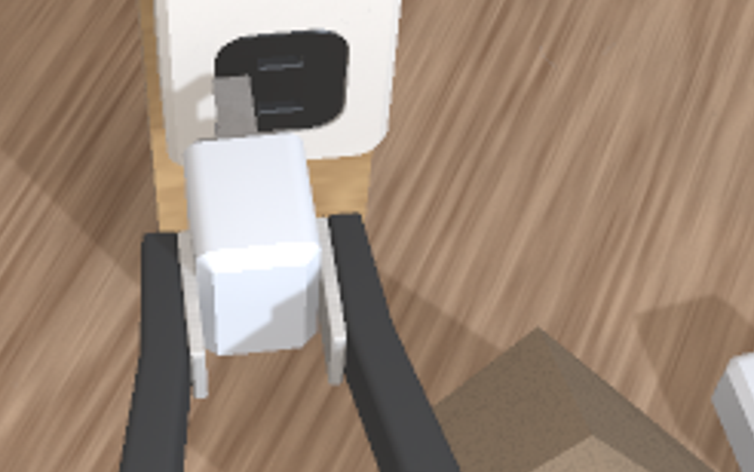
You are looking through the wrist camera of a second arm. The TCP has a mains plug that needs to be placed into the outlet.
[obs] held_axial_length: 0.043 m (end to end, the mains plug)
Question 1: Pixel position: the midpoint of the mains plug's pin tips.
(231, 100)
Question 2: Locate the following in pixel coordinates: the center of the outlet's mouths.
(281, 84)
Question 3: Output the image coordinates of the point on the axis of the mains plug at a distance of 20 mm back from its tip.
(244, 195)
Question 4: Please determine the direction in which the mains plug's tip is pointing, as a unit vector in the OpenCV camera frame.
[-0.09, -0.85, 0.53]
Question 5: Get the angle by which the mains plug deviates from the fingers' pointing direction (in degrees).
0 degrees
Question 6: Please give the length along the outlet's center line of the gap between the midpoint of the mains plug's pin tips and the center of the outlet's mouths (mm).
2.0 mm
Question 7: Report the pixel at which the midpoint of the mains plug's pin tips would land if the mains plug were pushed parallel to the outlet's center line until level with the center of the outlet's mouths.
(229, 91)
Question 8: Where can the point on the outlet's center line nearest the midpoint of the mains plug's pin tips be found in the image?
(283, 94)
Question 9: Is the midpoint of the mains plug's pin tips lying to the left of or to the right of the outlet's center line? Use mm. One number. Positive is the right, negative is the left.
-9.1
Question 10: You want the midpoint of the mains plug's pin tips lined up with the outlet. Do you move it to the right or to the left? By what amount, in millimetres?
Right, 9.1 mm
